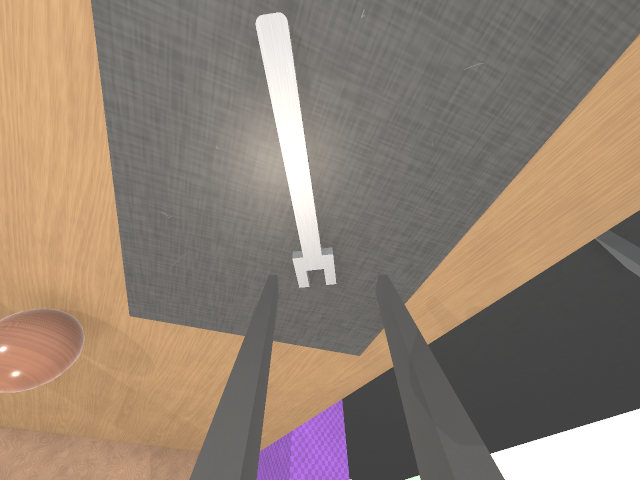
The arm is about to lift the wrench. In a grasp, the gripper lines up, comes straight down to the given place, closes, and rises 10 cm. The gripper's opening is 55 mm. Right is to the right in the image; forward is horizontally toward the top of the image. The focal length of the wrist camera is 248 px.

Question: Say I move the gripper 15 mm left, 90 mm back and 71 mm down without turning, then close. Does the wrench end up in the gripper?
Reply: No
